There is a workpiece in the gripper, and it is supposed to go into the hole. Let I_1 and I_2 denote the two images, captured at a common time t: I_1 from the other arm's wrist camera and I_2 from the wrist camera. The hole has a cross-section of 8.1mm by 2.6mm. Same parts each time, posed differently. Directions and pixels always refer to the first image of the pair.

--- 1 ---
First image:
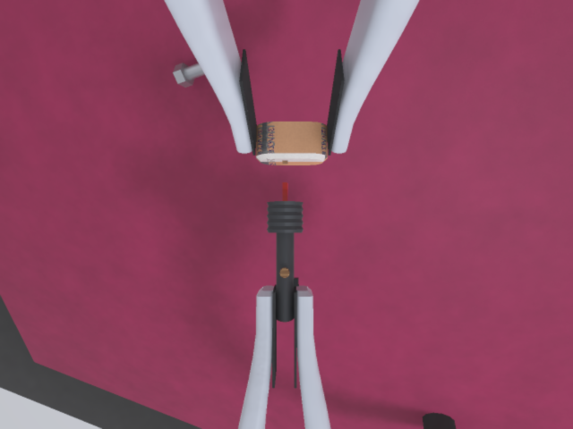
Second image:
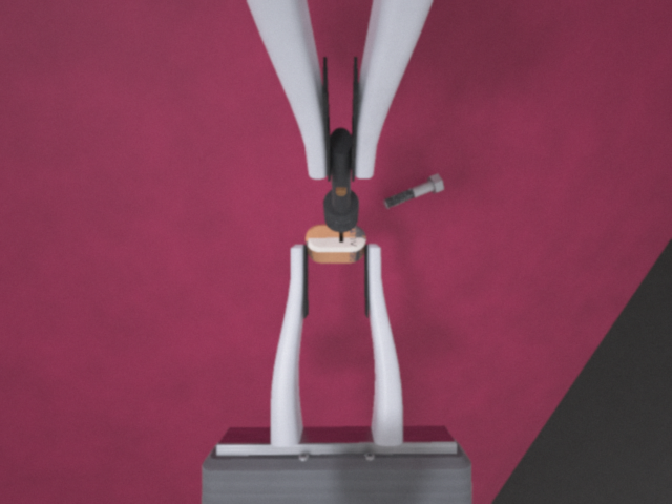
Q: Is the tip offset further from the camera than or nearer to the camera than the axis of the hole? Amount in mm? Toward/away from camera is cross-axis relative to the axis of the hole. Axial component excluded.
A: 0 mm
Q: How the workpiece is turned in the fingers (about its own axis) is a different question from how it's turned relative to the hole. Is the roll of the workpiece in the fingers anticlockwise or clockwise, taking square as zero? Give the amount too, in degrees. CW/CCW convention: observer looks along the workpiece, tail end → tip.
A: 0.0 degrees
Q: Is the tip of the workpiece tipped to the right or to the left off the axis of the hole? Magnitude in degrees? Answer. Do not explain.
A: 0.0 degrees

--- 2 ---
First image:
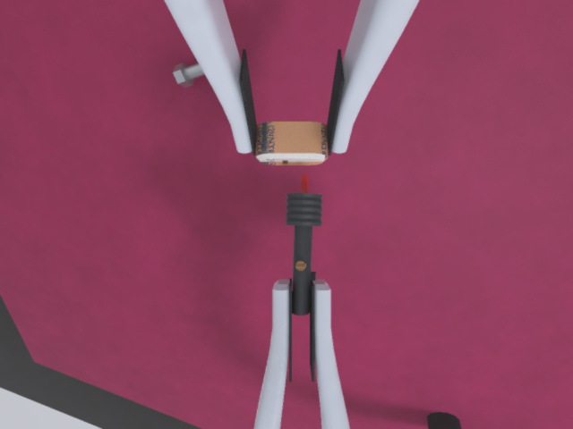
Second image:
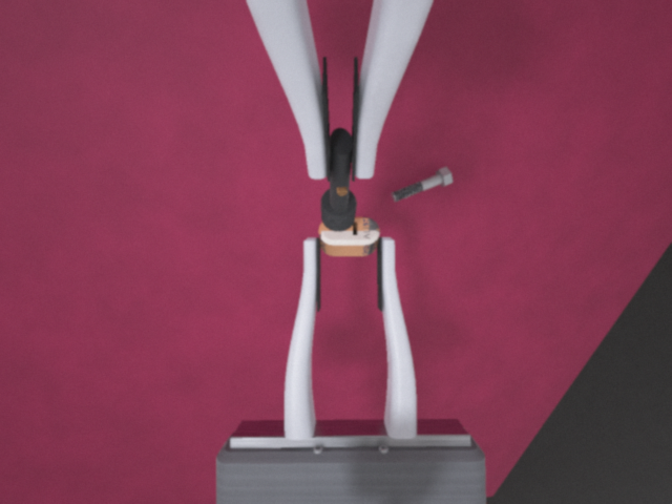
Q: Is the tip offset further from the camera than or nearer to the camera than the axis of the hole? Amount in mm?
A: Nearer, 2 mm
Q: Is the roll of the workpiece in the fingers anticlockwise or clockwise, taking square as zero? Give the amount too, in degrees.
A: Anticlockwise, 7.5 degrees
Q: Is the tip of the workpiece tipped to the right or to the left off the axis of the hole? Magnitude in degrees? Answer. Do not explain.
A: Right, 2.0 degrees

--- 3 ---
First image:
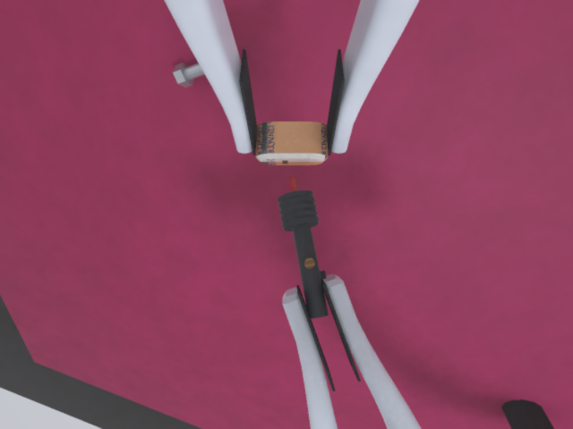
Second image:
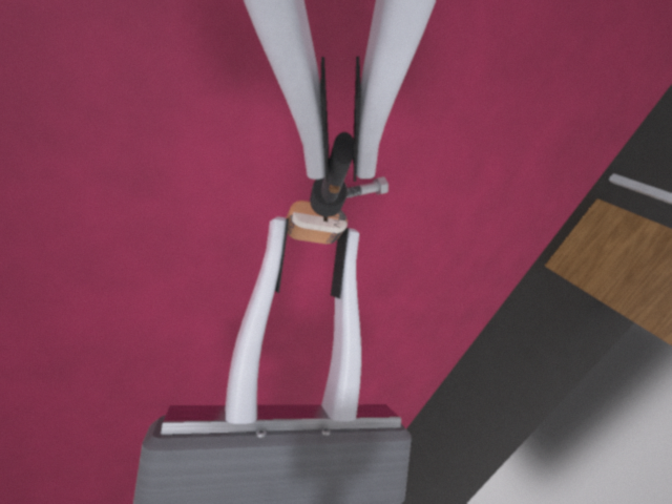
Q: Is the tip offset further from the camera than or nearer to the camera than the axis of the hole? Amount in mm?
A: 0 mm
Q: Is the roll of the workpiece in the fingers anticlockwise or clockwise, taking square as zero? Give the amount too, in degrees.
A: Clockwise, 4.4 degrees
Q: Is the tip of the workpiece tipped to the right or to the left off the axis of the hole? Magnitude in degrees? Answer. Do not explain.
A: Left, 10.0 degrees

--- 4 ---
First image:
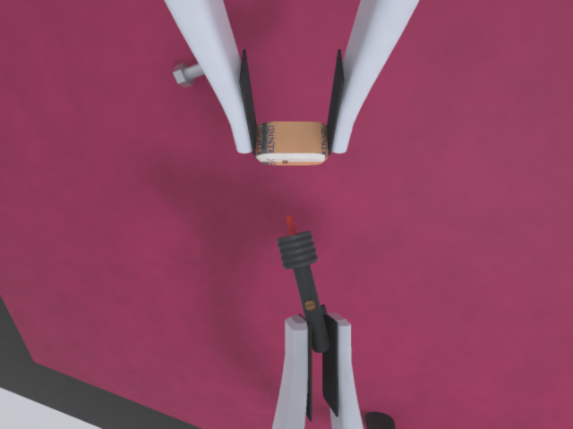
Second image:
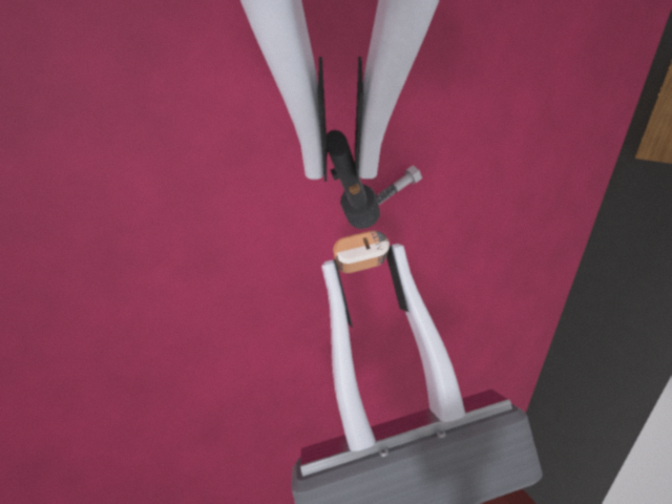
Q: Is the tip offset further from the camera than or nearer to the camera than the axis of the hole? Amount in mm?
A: 0 mm
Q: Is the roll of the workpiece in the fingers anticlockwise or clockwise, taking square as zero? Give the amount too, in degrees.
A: Anticlockwise, 18.9 degrees
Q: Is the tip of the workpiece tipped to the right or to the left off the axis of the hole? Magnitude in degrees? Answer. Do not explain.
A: Left, 14.0 degrees
